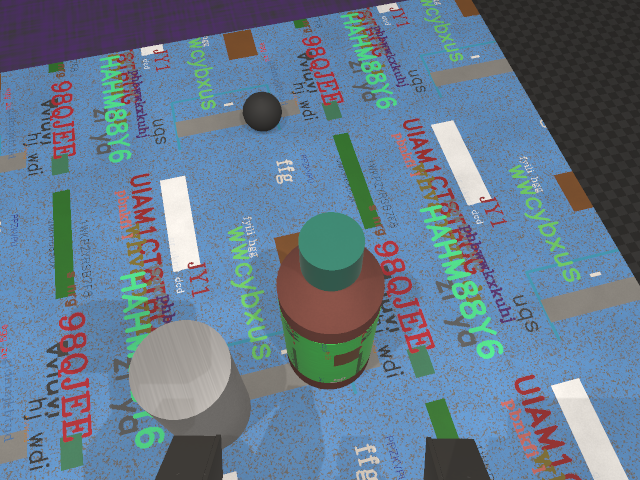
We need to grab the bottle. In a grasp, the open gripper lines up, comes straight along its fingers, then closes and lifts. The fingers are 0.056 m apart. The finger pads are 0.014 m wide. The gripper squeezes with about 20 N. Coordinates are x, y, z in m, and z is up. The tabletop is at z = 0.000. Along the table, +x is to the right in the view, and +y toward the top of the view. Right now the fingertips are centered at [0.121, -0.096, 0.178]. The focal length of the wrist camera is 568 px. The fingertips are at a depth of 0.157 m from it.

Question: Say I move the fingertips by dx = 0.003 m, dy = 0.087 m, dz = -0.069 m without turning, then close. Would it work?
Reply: Yes.

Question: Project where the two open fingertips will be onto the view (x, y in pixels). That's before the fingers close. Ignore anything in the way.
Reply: [268, 279] and [391, 280]

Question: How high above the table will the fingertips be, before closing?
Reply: 0.109 m
